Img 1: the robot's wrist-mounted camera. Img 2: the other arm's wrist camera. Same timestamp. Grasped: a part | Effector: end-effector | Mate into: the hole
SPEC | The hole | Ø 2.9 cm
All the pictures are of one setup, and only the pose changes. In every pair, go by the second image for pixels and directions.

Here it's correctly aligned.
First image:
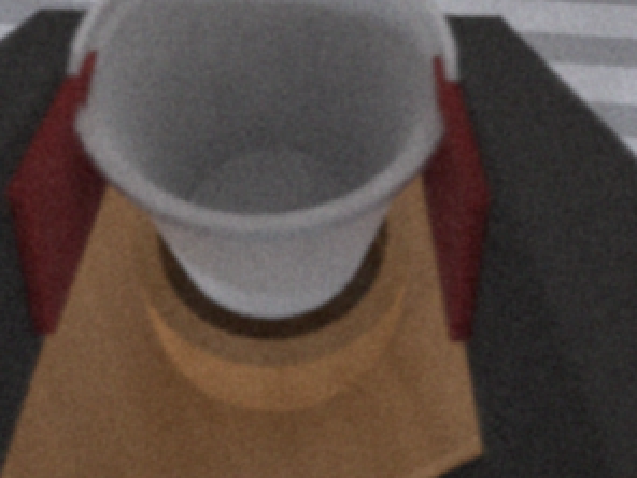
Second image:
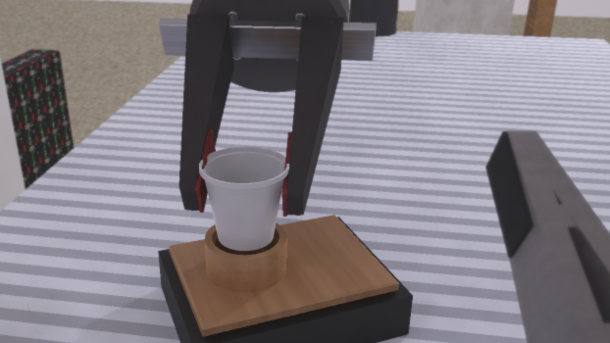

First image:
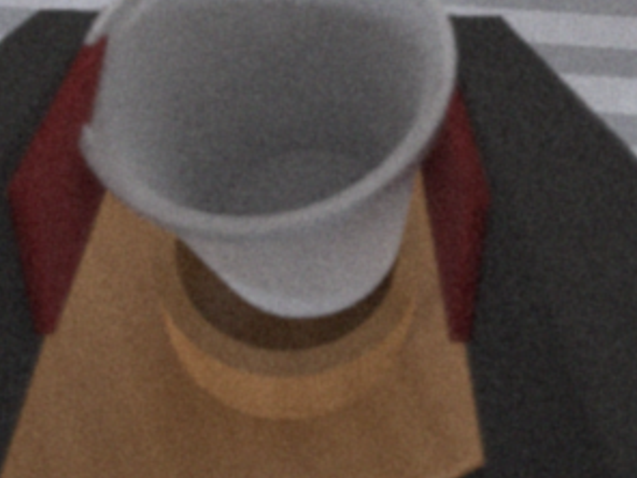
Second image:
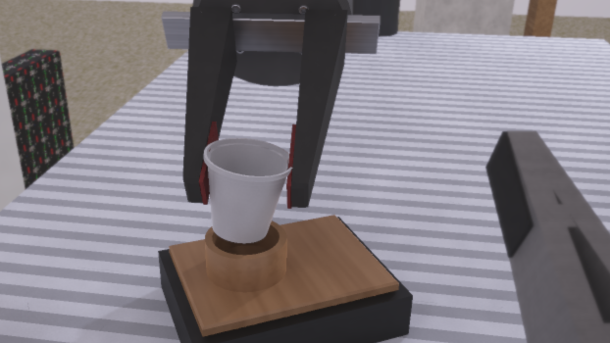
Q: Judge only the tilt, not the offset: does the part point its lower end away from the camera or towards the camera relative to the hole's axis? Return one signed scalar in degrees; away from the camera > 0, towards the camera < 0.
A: 1
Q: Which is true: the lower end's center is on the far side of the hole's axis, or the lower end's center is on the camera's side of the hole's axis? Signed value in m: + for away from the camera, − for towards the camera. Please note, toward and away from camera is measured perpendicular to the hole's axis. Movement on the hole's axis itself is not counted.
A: 0.000
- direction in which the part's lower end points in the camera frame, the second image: [-0.14, 0.89, 0.42]
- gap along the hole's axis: 0.004 m

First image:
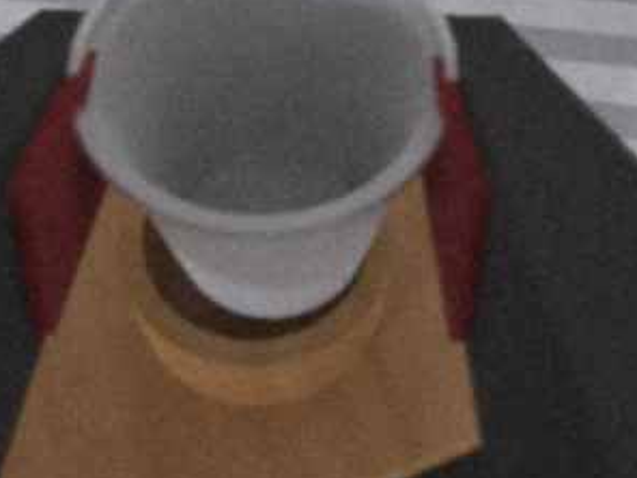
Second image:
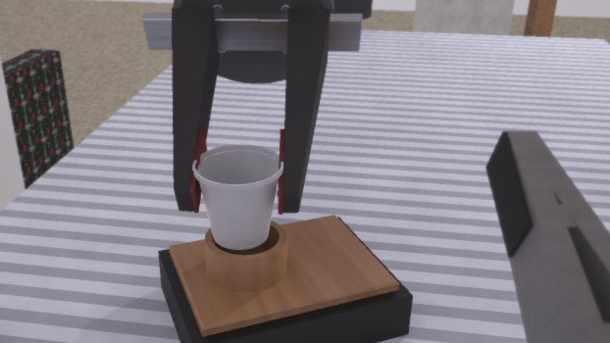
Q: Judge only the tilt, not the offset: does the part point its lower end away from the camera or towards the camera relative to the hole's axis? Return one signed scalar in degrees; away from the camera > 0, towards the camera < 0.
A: 2
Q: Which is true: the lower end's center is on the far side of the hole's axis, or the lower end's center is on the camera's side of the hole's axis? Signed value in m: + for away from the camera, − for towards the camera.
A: 0.001
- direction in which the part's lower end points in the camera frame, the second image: [0.00, 0.89, 0.46]
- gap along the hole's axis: 0.001 m
